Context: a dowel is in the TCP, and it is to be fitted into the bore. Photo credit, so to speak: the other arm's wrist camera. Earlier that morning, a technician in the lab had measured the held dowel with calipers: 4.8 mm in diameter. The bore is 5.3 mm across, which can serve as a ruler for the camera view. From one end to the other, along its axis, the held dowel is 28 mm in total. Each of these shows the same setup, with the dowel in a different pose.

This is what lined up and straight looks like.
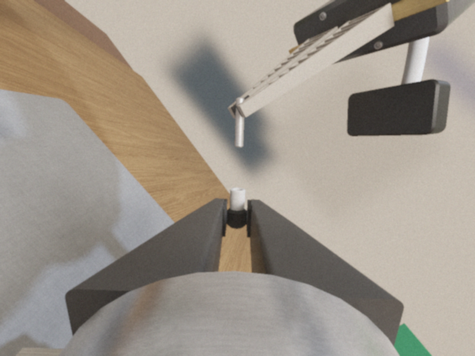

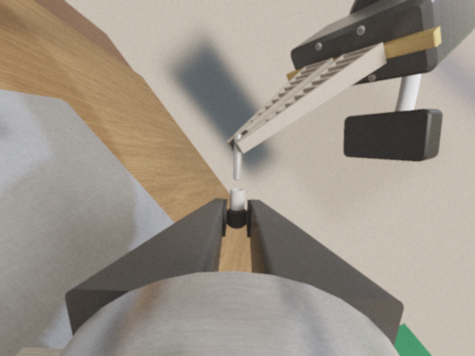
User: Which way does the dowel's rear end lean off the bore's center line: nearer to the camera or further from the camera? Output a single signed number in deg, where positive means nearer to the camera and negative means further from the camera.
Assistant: 0.0

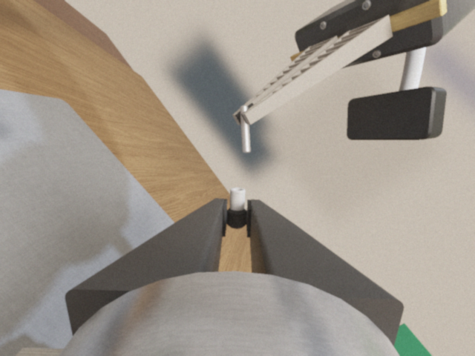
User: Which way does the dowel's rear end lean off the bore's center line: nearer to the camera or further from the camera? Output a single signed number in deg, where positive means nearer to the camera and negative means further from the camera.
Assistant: -7.6

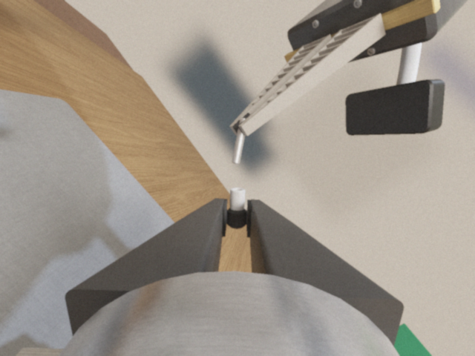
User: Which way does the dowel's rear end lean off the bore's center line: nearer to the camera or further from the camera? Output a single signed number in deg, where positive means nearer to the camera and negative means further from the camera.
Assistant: -8.1
